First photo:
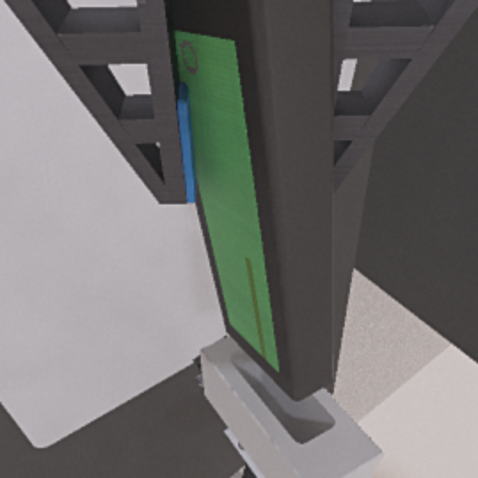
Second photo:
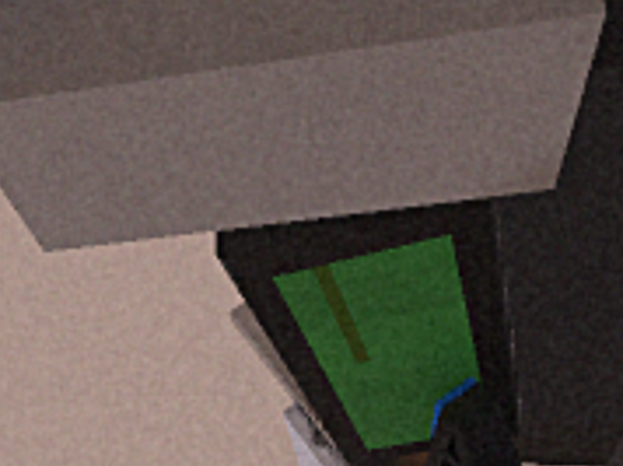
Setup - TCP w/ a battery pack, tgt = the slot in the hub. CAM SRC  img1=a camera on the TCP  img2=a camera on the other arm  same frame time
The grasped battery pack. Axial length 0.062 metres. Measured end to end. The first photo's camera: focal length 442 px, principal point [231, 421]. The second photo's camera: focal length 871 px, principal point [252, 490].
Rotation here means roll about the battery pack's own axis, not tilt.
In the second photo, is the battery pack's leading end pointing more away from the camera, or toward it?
Toward

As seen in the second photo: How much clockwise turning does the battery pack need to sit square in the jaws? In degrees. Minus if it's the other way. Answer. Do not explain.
-30
